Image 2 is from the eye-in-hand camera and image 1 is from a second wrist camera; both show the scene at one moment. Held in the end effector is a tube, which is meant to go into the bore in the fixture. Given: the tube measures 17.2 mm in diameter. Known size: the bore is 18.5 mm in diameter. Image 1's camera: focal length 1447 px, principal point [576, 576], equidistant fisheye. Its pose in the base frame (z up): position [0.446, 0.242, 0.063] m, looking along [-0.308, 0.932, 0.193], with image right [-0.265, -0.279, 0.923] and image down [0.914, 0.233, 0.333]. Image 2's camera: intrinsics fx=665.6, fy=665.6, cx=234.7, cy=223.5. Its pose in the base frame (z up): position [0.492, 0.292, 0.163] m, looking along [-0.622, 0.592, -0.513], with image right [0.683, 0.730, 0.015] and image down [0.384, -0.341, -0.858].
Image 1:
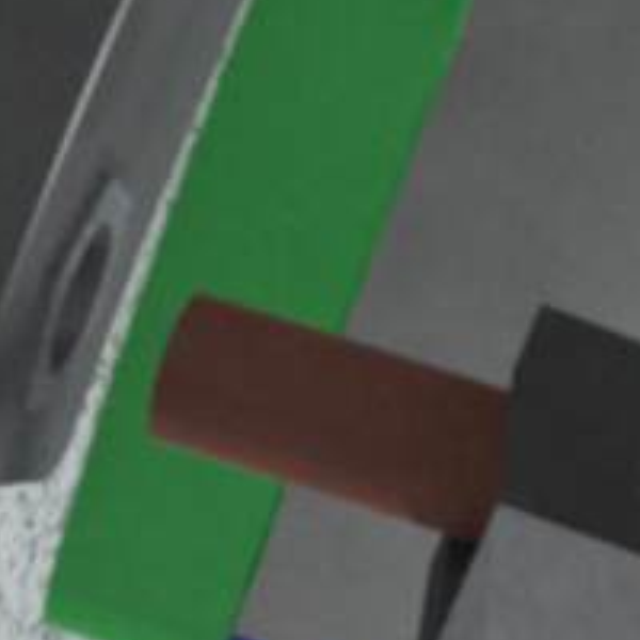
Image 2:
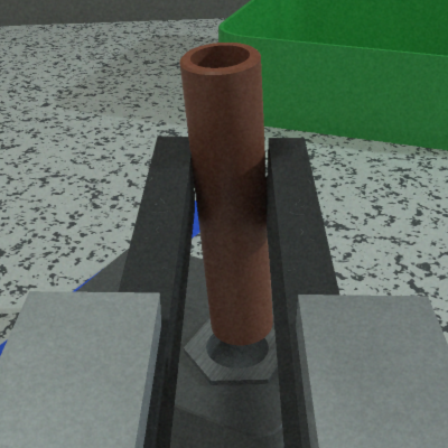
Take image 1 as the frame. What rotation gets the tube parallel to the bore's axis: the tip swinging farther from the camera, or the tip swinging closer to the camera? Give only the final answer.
closer
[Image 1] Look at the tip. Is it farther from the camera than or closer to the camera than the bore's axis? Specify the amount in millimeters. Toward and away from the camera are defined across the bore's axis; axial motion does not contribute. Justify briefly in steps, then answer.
Image 1: tip at [177, 365], bore at [81, 298]
Image 2: tip at [241, 322], bore at [237, 346]
Let g be the gap along the axis, d the offset away from image 1's camera, and s the offset downward in image 1
s ≈ 3.5 mm
In image 1 it looks 12.7 mm out along the axis: 0.98 g + 0.19 d = 12.7
In image 2 it looks 6.5 mm out along the axis: 0.75 g + 0.6 d - 0.27 s = 6.5
Solving: g = 13.9 mm, d = -5.0 mm
=> closer, 5.0 mm
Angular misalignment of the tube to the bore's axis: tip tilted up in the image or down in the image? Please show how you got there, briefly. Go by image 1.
Tip at [177, 365]
30 mm back along its center line: [434, 448]
If it were straight, that would be at [430, 457]
The difference has a component of 10.1 px up in the image
At about 9.07 px/mm, that's 10.1 / 9.07 = 1.1 mm
Its rear end leans asin(1.1 / 30) = 2° that way, so its tip points down in the image
=> down
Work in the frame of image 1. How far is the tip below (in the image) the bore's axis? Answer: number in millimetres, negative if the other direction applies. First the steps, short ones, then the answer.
Tip at [177, 365], bore at [81, 298]
Gap along the axis ≈ 13.9 mm
Pushed straight in, it lands at [62, 324]
Its miss has a component of 31.0 px down in the image
Scale that way ≈ 8.9 px/mm
Offset = 31.0 / 8.9 = 3.5 mm
=> 3.5
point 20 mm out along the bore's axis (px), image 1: [242, 356]
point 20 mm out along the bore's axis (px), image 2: [238, 292]
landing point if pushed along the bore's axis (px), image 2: [240, 360]
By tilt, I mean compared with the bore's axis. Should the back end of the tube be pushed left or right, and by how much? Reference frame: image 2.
Right, 4°
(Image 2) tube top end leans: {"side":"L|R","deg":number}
{"side":"L","deg":4}
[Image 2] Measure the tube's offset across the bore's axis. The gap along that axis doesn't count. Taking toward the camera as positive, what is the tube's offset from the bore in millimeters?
5.9 mm
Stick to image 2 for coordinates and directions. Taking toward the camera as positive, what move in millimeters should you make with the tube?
-5.9 mm
